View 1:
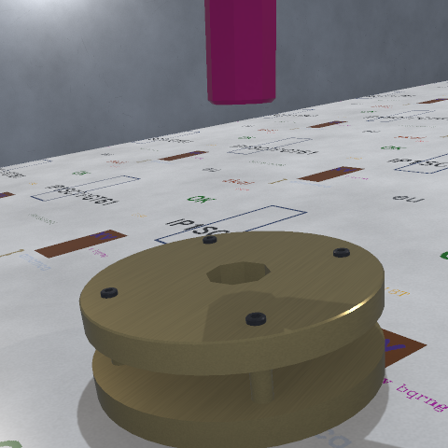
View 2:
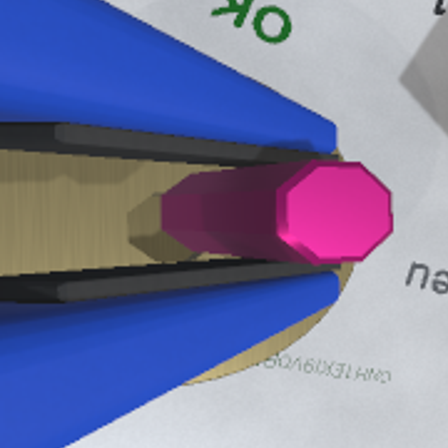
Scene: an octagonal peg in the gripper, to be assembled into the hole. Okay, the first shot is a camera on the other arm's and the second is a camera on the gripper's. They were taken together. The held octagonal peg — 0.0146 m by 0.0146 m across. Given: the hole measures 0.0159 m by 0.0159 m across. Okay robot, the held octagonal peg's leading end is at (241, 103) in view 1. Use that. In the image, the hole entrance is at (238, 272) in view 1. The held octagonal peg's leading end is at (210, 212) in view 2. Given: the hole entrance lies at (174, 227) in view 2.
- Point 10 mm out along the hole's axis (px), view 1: (234, 235)
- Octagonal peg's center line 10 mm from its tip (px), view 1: (240, 56)
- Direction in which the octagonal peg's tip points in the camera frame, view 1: [0.04, 0.95, 0.32]
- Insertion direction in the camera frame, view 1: [0.11, 0.93, 0.35]
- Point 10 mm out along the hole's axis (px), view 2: (189, 224)
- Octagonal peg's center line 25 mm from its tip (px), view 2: (257, 212)
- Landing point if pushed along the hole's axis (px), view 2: (141, 226)
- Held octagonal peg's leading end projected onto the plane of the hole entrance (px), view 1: (256, 275)

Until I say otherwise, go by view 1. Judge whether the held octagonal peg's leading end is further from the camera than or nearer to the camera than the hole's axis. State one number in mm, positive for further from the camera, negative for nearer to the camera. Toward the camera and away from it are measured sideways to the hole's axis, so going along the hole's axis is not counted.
-3.4

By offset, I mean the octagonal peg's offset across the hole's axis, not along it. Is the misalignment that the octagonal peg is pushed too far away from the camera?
No

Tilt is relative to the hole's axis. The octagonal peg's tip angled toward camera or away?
toward

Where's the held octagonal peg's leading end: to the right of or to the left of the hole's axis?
Right

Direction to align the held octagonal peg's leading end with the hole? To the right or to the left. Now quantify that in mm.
4.5 mm left

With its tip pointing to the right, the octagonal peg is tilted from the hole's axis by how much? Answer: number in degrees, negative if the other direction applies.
-4

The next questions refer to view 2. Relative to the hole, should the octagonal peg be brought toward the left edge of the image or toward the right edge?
It should be brought toward the right edge.

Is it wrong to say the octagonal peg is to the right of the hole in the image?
Yes
